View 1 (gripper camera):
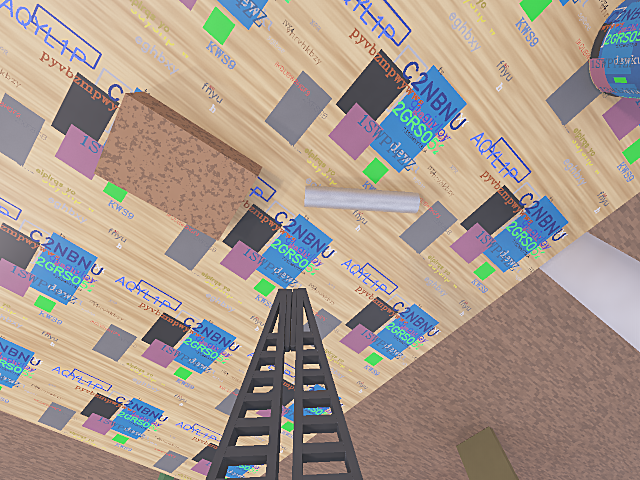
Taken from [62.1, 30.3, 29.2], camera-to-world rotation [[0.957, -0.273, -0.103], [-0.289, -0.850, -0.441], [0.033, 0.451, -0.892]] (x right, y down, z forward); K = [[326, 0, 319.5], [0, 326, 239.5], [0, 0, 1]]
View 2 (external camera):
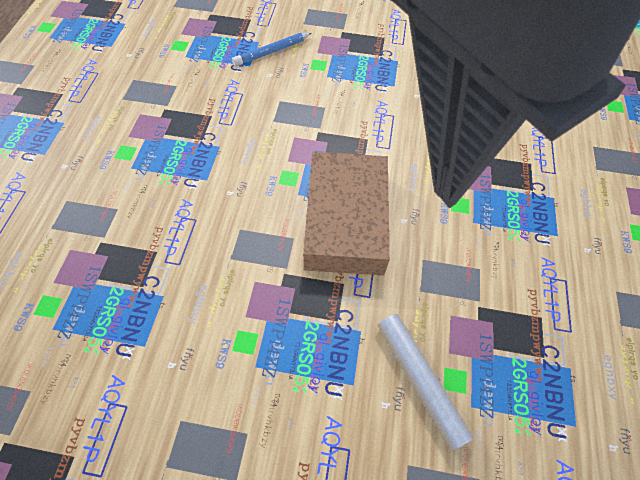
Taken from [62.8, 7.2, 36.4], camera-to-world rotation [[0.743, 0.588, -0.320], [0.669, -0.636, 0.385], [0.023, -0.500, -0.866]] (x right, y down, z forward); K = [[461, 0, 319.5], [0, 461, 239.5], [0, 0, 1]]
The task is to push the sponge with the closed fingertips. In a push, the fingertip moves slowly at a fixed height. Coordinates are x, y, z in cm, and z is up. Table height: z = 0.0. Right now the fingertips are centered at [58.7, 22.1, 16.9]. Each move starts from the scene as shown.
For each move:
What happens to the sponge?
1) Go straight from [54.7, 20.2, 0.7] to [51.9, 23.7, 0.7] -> It slides along with almost no turn.
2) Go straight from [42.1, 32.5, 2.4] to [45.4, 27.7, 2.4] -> It slides, and turns counterclockwise by about 10° (seen from above).
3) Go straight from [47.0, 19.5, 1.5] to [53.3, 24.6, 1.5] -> It slides, and turns counterclockwise by about 35° (seen from above).
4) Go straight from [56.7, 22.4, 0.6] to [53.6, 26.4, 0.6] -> It slides, and turns counterclockwise by about 10° (seen from above).
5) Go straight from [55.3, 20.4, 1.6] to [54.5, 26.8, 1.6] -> It slides, and turns counterclockwise by about 25° (seen from above).
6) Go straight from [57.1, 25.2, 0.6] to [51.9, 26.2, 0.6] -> It slides, and turns clockwise by about 20° (seen from above).
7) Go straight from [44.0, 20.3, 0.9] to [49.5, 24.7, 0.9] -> It slides, and turns counterclockwise by about 15° (seen from above).
